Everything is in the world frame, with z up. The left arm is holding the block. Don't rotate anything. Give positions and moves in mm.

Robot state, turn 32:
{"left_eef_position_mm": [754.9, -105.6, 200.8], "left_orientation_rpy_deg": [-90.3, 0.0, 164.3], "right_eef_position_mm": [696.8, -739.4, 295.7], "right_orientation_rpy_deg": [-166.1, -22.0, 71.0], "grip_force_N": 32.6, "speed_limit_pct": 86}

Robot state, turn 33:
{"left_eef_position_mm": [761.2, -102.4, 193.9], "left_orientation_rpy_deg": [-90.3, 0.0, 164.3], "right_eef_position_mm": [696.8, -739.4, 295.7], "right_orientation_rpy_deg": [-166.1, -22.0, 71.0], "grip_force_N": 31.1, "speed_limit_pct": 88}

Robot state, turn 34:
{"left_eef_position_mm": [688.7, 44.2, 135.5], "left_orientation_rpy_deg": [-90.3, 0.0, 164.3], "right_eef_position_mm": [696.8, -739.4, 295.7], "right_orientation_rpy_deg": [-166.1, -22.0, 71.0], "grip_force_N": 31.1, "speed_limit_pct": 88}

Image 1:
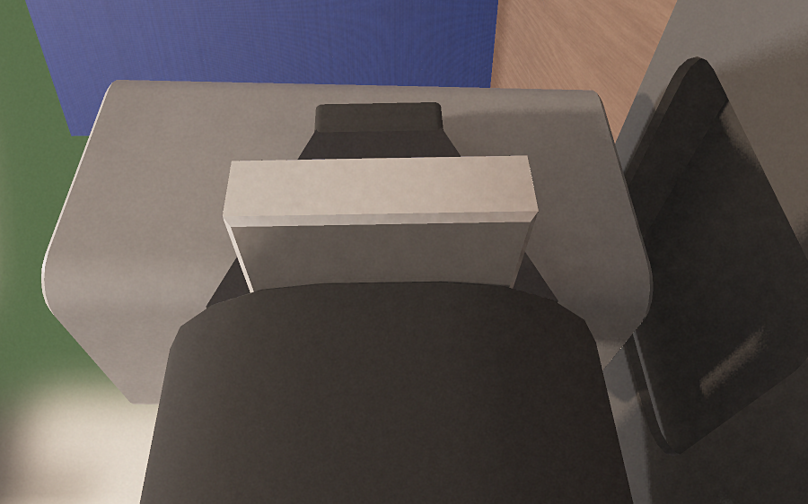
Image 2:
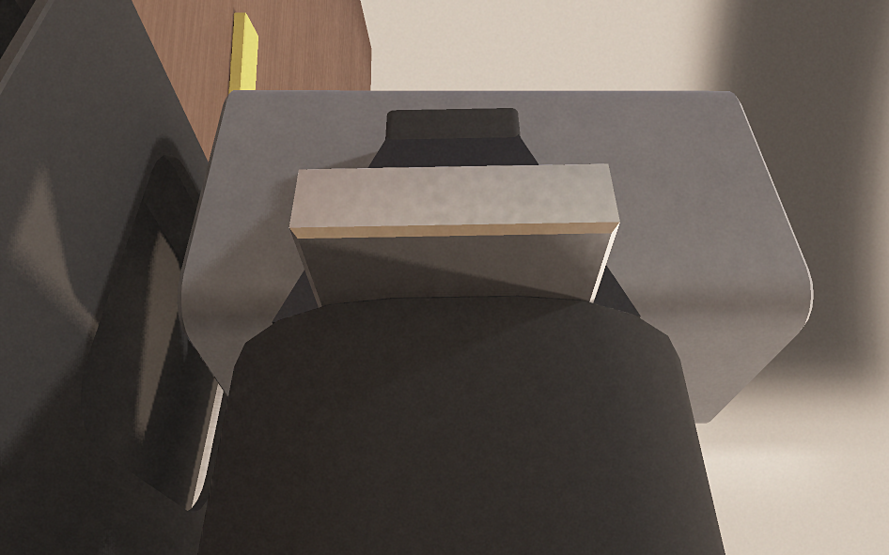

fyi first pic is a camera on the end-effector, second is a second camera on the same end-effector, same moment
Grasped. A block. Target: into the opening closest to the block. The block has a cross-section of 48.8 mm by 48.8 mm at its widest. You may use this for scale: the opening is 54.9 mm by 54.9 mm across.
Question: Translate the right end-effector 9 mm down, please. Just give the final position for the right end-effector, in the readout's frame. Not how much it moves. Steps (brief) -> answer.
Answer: Now at [696.8, -739.4, 295.7]
Move by [0.0, 0.0, -9.0]
x: 696.8 + 0.0 = 696.8
y: -739.4 + 0.0 = -739.4
z: 295.7 - 9.0 = 286.7
Answer: [696.8, -739.4, 286.7]
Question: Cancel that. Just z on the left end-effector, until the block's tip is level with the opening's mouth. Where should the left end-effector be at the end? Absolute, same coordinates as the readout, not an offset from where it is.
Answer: [688.7, 44.2, 123.6]
